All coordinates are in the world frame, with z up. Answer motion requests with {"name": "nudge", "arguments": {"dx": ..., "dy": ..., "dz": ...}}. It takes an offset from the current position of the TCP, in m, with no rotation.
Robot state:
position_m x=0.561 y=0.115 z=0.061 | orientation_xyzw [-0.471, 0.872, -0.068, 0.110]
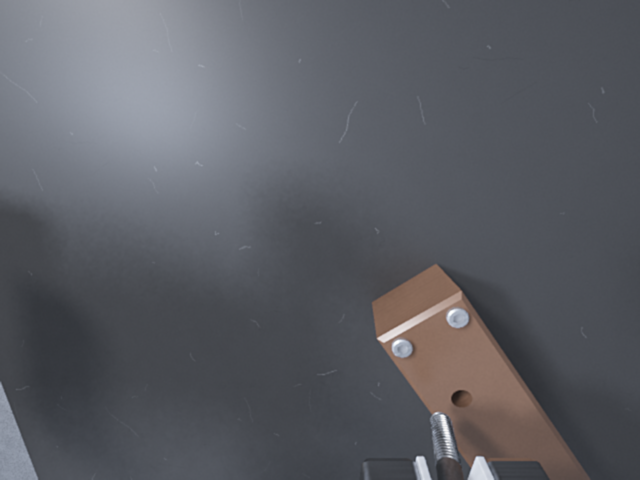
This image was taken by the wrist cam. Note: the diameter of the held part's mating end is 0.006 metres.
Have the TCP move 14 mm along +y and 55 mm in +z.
{"name": "nudge", "arguments": {"dx": 0.000, "dy": 0.014, "dz": 0.055}}

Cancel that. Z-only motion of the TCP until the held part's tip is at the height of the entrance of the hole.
{"name": "nudge", "arguments": {"dx": 0.000, "dy": 0.000, "dz": -0.010}}
